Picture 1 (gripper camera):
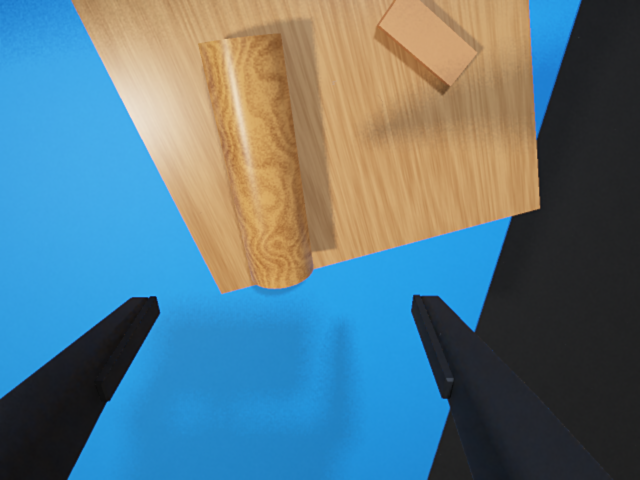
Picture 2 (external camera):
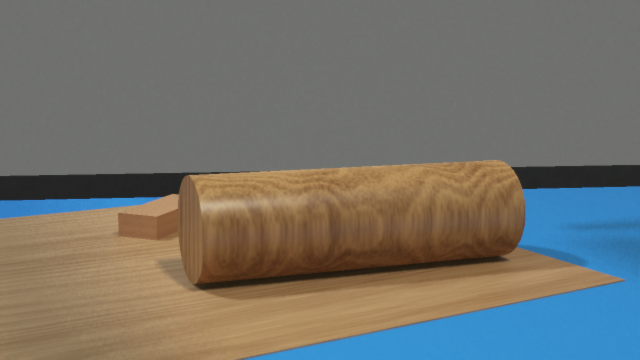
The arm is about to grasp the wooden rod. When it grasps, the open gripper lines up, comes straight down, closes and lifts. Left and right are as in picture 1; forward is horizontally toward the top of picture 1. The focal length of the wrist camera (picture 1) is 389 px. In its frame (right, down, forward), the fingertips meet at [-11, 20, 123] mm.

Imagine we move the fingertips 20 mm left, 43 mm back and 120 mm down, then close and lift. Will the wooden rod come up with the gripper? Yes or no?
Yes

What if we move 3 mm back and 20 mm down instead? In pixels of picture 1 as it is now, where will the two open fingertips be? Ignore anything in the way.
[180, 277] and [398, 276]

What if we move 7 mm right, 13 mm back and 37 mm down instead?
[213, 276] and [404, 275]

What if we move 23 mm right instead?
[231, 304] and [482, 303]

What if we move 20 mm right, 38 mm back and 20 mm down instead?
[244, 350] and [440, 348]
